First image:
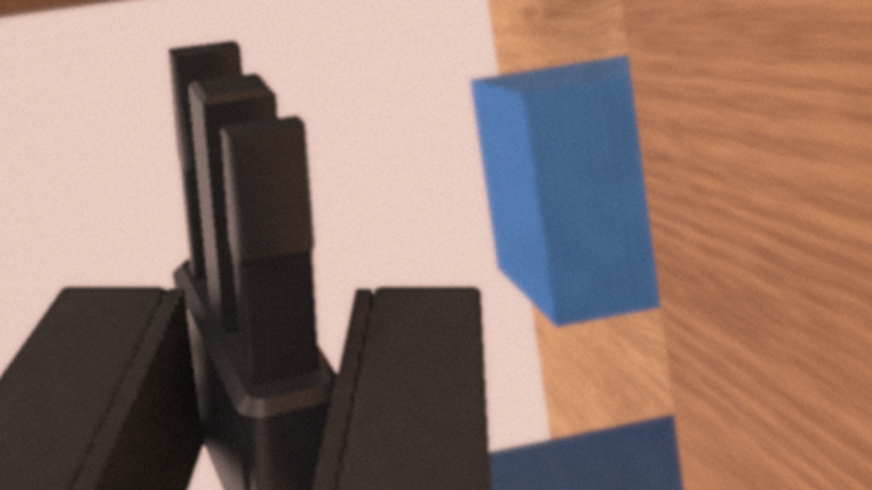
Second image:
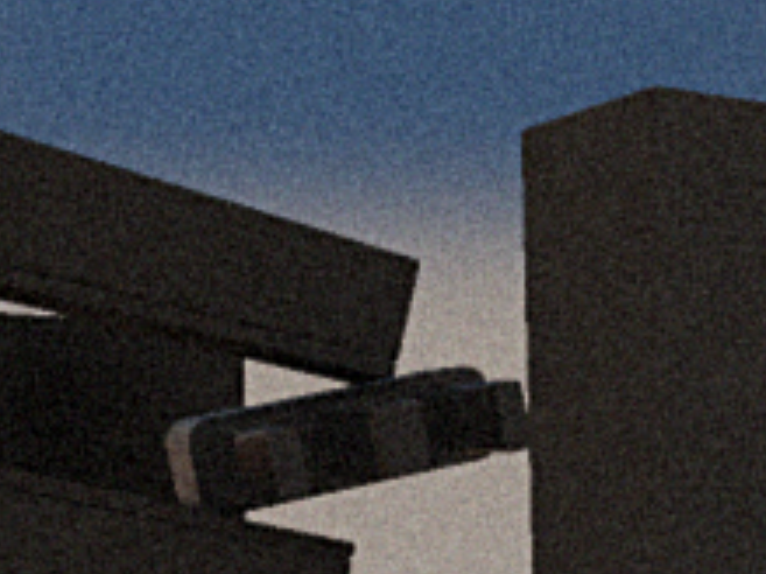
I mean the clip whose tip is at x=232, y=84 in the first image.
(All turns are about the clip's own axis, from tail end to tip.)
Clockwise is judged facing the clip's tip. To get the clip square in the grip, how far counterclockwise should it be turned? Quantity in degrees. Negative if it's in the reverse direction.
-25
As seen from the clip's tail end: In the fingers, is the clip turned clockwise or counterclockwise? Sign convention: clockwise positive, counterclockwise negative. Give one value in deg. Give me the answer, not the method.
+25
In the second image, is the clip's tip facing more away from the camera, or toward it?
Toward
